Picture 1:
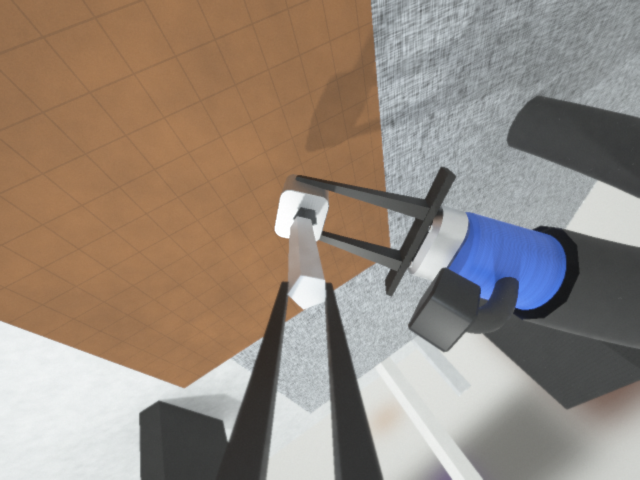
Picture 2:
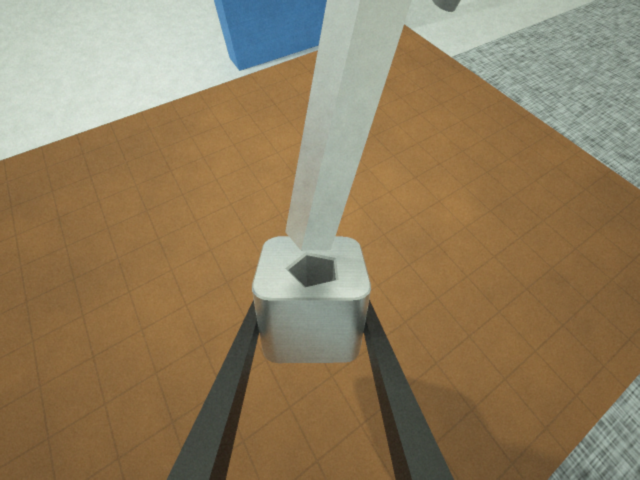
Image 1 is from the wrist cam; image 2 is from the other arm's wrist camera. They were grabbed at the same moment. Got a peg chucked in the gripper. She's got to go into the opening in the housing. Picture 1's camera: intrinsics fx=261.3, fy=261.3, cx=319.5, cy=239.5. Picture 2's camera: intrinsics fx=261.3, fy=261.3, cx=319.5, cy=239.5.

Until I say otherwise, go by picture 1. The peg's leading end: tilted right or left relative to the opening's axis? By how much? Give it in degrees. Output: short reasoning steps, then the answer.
Leading end at (301, 227)
50 mm back along its center line: (304, 257)
If it were straight, that would be at (295, 272)
The difference has a component of 7.1 px right
At about 1.88 px/mm, that's 7.1 / 1.88 = 3.8 mm
Its tail end leans asin(3.8 / 50) = 4° that way, so its leading end points left
Answer: left, 4 deg
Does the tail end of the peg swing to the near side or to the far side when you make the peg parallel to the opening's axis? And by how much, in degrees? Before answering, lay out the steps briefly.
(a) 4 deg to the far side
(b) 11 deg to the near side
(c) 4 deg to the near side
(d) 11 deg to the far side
Leading end at (301, 227)
50 mm back along its center line: (304, 257)
If it were straight, that would be at (295, 272)
The difference has a component of 14.3 px to the near side
At about 1.48 px/mm, that's 14.3 / 1.48 = 9.7 mm
Its tail end leans asin(9.7 / 50) = 11° that way, so its leading end points to the far side
Answer: d
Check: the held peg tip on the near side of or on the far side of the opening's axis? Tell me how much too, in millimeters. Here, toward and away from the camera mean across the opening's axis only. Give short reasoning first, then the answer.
Picture 1: leading end at (301, 227), opening at (305, 218)
Picture 2: leading end at (310, 236), opening at (314, 268)
Let g be the gap along the axis, d the offset away from picture 1's camera, and s the offset to the right in picture 1
s ≈ -2.2 mm
In picture 1 it looks 6.4 mm out along the axis: 0.47 g + 0.89 d + 0.01 s = 6.4
In picture 2 it looks 10.4 mm out along the axis: 0.77 g - 0.07 d - 0.64 s = 10.4
Solving: g = 11.8 mm, d = 1.0 mm
Answer: far side, 1.0 mm
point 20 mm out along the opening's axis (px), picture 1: (304, 231)
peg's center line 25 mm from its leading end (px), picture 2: (328, 166)
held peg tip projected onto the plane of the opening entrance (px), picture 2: (310, 264)
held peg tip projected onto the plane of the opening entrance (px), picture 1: (302, 219)
